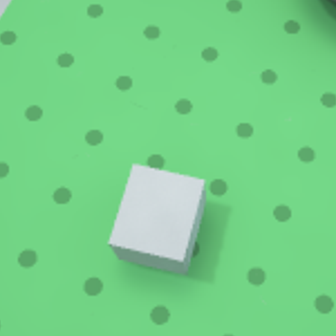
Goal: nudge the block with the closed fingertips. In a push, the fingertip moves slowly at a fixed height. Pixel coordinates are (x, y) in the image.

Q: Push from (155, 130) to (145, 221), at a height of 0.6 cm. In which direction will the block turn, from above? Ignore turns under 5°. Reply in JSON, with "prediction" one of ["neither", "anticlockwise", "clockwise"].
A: {"prediction": "anticlockwise"}
